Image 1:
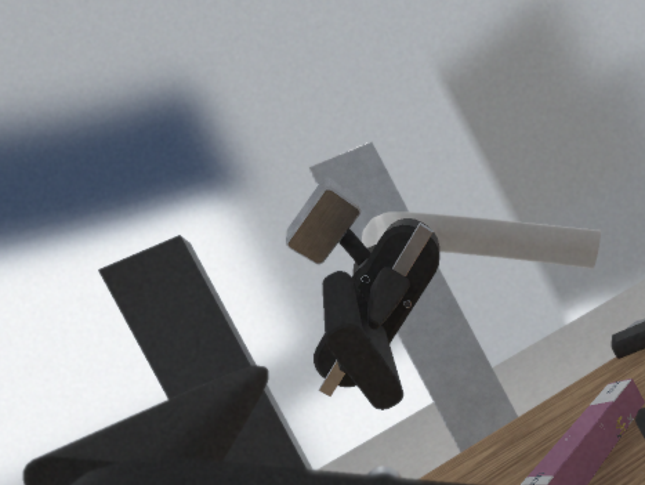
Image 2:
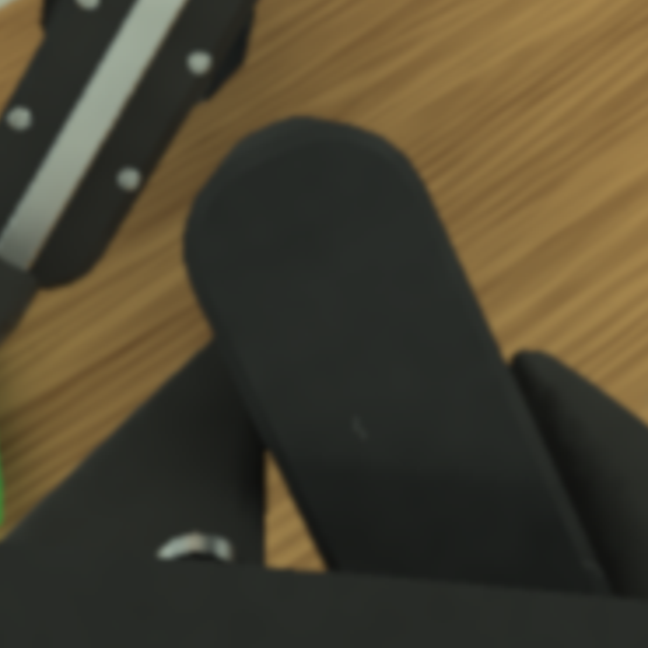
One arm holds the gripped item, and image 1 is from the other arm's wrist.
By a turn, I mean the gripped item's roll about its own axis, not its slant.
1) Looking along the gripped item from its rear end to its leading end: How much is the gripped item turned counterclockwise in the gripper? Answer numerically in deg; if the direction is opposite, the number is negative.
32
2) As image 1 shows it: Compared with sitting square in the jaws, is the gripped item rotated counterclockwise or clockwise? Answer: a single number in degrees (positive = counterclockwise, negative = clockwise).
-32
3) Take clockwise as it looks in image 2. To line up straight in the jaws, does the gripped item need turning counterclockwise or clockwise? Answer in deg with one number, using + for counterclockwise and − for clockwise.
-32
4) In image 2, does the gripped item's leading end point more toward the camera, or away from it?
away
